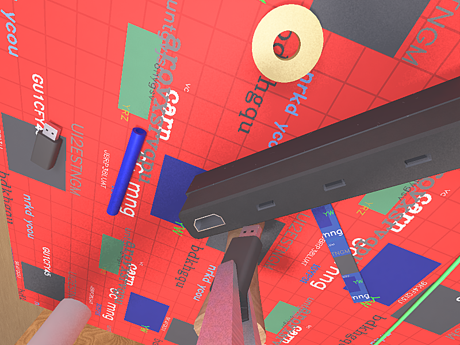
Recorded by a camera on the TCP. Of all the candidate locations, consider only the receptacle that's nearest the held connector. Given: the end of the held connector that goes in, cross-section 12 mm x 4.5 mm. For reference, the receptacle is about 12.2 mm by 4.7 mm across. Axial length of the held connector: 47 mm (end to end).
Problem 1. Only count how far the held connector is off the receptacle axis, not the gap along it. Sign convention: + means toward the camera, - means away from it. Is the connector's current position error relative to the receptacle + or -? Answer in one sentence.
The error is -.

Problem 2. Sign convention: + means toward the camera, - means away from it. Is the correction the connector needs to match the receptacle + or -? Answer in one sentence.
The correction is +.

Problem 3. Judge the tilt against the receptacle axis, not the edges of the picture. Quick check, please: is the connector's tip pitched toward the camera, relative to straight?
Yes

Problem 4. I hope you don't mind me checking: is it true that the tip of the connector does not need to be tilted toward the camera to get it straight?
Yes

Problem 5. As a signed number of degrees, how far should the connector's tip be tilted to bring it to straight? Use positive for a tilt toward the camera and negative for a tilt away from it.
-5°

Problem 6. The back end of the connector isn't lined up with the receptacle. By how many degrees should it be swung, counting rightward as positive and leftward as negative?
+11°

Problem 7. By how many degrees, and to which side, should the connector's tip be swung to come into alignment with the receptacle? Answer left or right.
11 degrees, left

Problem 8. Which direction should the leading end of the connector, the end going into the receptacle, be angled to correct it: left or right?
left

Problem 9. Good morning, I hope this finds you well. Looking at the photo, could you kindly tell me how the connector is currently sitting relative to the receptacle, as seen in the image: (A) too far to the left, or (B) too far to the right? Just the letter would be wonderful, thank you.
A
